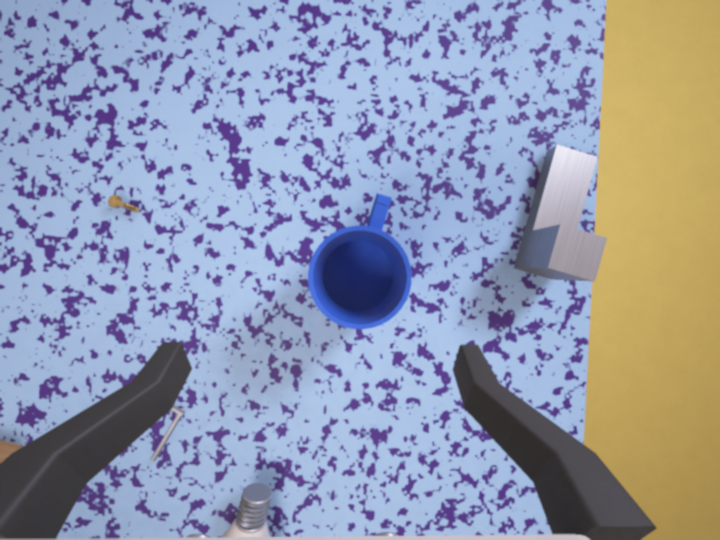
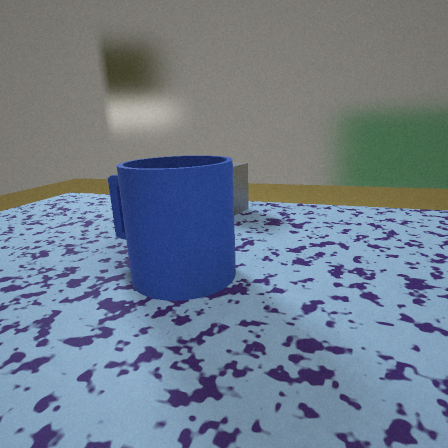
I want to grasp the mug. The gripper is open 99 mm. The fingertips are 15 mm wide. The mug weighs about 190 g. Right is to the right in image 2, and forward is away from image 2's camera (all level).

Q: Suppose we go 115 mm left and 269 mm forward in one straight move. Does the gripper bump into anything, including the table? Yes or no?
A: No
